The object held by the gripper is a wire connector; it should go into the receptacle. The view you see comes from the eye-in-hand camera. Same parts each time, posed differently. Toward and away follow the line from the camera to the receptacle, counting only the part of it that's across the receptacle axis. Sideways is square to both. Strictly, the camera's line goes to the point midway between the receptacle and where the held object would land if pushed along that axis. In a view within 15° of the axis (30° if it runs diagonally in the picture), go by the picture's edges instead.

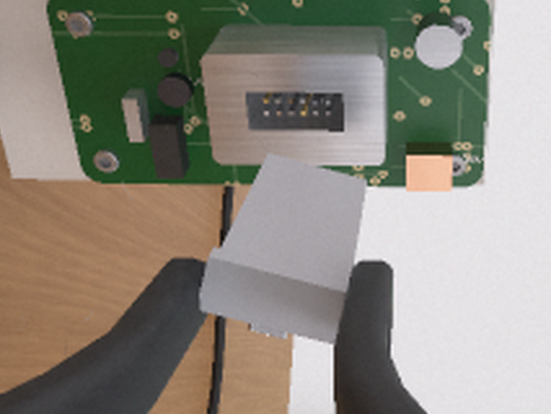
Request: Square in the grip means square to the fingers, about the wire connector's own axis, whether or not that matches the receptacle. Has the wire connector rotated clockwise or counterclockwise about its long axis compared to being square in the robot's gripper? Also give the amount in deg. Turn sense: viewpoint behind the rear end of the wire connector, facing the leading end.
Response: clockwise, 16.3 deg

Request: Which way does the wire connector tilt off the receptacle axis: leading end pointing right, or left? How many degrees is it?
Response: right, 2.1 deg

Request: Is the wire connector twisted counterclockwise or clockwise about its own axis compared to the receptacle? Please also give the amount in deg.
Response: clockwise, 16.3 deg

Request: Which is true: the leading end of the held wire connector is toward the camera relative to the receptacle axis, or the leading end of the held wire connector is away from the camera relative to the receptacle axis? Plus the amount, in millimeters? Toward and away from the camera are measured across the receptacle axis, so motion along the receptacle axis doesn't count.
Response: away, 4 mm

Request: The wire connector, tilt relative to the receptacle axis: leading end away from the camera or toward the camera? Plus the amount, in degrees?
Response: away, 7.0 deg

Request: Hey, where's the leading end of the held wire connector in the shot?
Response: (312, 184)

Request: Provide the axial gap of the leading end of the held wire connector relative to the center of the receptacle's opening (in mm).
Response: 12 mm

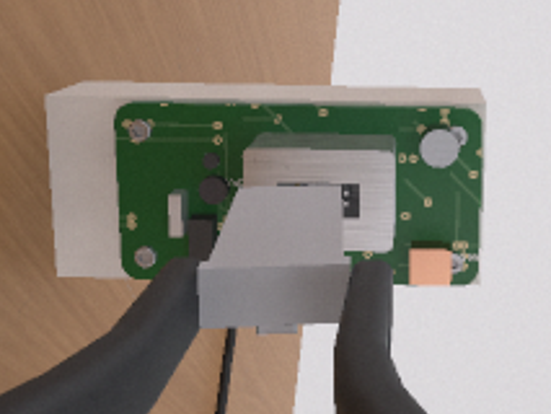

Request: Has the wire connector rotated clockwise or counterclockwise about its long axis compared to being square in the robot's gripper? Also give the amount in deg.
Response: 0.0 deg

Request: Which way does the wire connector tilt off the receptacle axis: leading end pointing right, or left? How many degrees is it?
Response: left, 6.3 deg

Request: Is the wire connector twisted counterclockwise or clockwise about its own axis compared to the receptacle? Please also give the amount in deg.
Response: counterclockwise, 0.4 deg

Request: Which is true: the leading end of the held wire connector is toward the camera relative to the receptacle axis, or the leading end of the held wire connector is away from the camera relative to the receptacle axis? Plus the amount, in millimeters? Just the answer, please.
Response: toward, 8 mm

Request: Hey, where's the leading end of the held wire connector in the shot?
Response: (291, 206)

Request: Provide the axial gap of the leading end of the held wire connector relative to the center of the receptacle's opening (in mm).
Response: 28 mm

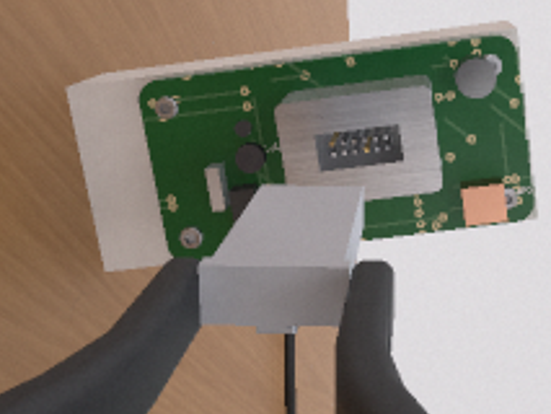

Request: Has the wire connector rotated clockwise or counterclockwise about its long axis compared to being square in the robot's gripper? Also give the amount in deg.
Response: 0.0 deg

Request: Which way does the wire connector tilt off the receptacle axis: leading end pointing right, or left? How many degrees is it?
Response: left, 0.2 deg

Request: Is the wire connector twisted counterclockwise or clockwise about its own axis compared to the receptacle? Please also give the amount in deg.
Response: clockwise, 8.1 deg

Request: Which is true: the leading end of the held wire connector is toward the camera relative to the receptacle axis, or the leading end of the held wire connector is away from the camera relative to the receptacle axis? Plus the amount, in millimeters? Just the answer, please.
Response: away, 4 mm

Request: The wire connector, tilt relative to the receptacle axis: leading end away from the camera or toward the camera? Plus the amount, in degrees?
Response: toward, 0.4 deg

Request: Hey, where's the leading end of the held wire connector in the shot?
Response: (312, 206)

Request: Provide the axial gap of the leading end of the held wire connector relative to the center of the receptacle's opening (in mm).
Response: 24 mm
